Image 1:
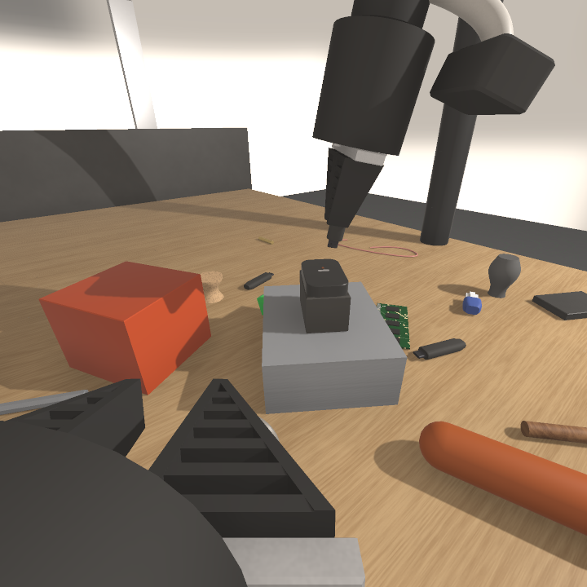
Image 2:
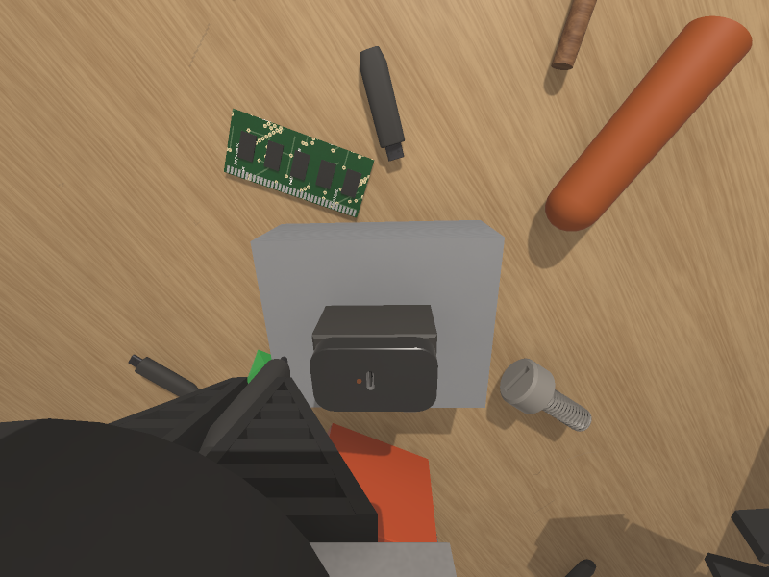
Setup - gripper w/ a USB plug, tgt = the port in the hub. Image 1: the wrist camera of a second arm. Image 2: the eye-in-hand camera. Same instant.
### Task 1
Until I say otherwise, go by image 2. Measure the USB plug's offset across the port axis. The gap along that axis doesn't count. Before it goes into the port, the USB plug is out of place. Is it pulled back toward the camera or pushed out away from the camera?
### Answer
Pulled back
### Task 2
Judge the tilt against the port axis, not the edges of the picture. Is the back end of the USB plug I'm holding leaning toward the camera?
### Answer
Yes.
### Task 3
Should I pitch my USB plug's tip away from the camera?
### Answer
No.
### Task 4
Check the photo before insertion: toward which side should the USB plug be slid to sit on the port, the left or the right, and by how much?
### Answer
The right, 31.3 mm
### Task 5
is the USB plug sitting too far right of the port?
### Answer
no
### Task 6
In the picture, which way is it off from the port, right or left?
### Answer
left
